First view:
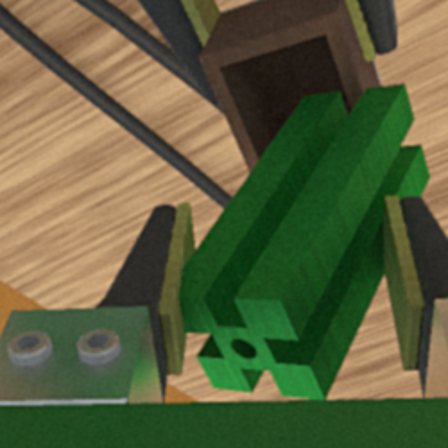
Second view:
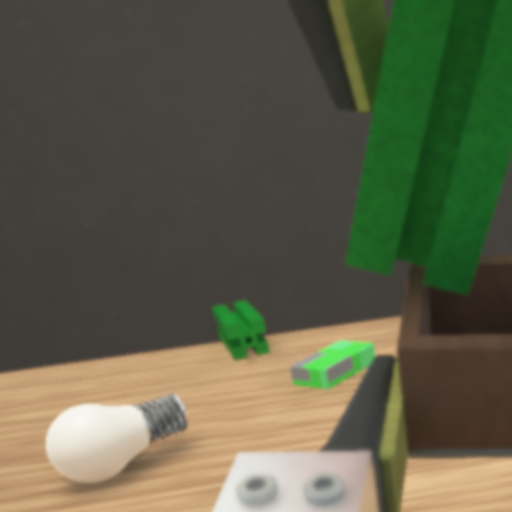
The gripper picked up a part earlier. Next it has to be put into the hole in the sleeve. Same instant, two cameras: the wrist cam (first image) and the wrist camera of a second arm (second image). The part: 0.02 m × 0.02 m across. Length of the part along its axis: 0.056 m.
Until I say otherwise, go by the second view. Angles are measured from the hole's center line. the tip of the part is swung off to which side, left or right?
left
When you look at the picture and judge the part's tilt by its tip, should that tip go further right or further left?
The tip should go further right.
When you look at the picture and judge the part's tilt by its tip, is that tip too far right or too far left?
The tip is too far left.
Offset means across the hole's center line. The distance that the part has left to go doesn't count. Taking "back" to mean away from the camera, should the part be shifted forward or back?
forward
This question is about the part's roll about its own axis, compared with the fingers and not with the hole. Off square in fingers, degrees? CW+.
-19°
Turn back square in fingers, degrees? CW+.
+19°
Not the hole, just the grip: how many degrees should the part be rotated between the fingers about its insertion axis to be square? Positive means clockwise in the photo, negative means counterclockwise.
19°
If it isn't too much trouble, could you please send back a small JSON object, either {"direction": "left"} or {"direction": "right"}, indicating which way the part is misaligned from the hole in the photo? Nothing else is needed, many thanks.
{"direction": "left"}
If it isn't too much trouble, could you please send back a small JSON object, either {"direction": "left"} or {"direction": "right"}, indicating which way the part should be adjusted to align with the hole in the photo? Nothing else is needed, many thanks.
{"direction": "right"}
